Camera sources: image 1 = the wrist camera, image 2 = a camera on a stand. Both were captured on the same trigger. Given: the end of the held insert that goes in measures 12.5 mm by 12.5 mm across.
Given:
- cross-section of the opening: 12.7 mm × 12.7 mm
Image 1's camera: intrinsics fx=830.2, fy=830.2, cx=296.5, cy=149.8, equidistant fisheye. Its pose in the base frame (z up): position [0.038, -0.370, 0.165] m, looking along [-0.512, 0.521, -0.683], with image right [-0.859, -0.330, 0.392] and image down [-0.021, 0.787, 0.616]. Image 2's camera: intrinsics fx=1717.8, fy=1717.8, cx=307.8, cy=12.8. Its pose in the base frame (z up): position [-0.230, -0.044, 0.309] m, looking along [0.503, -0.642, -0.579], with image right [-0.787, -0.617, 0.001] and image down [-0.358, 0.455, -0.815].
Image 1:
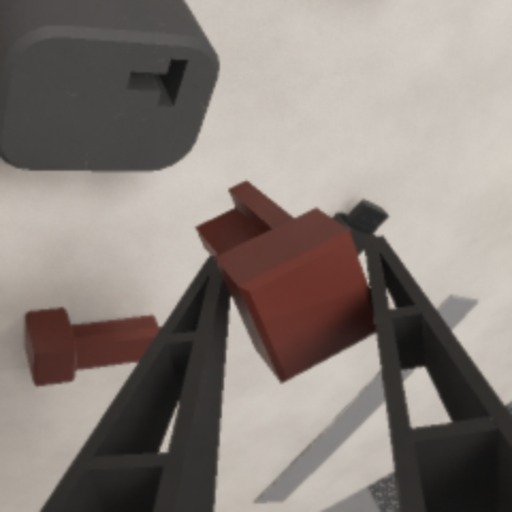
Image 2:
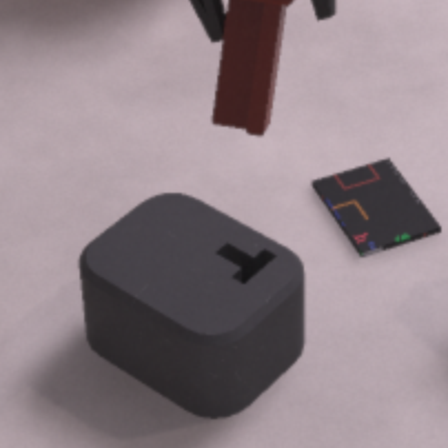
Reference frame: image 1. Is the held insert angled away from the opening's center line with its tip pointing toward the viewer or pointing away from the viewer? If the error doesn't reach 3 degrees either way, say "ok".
away

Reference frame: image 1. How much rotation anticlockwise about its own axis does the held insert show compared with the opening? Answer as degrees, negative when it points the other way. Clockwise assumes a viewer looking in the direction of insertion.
30

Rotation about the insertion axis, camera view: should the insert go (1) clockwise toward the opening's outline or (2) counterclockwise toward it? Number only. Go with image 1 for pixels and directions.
1

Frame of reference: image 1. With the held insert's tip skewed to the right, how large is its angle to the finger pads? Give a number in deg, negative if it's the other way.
-22

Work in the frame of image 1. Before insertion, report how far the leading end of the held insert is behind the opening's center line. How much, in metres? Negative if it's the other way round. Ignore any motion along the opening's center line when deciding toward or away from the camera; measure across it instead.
0.003

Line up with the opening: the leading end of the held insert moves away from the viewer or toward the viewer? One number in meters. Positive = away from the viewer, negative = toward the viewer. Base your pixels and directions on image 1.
-0.003

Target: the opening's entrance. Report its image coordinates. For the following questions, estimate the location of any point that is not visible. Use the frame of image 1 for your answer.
[155, 82]

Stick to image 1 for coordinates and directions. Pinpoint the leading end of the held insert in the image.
[228, 222]

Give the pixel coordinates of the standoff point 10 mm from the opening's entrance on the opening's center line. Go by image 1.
[167, 108]

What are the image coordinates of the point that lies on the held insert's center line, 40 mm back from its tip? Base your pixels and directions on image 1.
[305, 300]

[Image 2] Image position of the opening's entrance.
[240, 258]

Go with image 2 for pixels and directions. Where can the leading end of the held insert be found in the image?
[239, 127]

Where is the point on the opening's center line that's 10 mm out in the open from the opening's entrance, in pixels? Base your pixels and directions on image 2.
[239, 228]

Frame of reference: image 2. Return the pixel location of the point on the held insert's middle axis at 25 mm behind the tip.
[254, 19]

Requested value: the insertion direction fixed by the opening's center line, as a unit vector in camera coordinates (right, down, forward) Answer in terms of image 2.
[0.00, 0.82, 0.58]

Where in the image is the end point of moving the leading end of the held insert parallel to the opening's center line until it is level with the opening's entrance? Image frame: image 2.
[243, 268]

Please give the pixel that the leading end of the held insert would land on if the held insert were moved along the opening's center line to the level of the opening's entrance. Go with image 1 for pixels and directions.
[163, 90]

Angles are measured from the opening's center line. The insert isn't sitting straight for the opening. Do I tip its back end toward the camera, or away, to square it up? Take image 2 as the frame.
Toward
